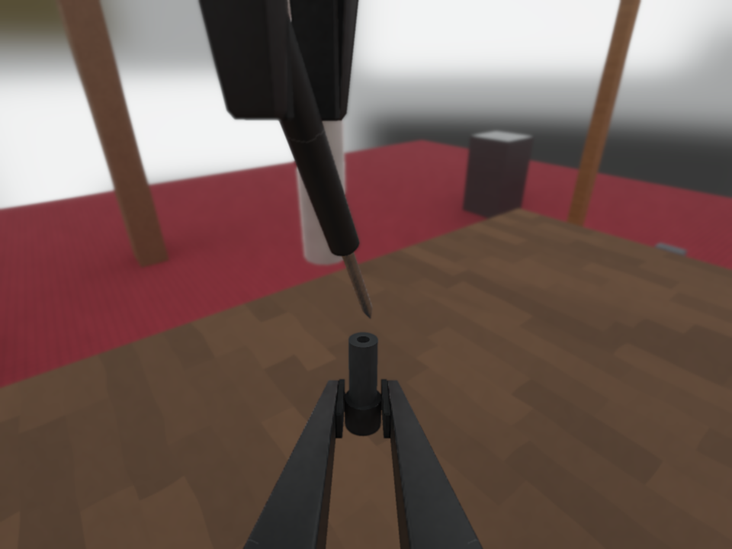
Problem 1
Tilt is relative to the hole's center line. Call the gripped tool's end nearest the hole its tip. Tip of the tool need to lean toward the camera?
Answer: Yes
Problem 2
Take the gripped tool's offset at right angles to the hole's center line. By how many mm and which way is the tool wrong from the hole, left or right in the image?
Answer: 2 mm right
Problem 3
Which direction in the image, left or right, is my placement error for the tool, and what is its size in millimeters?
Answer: Right, 2 mm
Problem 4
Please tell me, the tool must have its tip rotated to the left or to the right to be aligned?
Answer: To the left.
